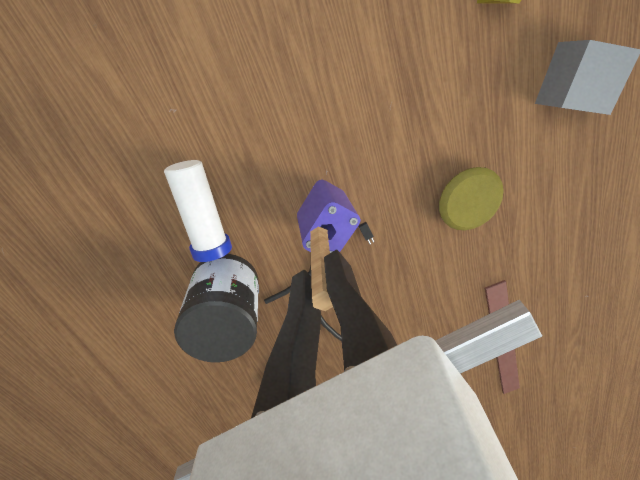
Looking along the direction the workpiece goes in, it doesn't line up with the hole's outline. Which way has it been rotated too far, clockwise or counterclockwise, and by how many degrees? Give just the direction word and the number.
clockwise 23
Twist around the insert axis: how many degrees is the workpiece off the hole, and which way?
23°, clockwise
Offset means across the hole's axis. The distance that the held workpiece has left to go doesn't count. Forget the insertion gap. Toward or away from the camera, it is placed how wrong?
Too much toward the camera
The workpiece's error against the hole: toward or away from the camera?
Toward
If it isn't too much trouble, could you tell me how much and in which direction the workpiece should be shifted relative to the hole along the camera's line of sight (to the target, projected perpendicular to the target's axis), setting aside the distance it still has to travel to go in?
11.6 mm away from the camera
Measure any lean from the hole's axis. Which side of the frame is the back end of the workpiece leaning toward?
Left
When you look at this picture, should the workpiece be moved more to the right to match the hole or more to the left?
right
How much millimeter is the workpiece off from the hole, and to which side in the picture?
5.4 mm to the left
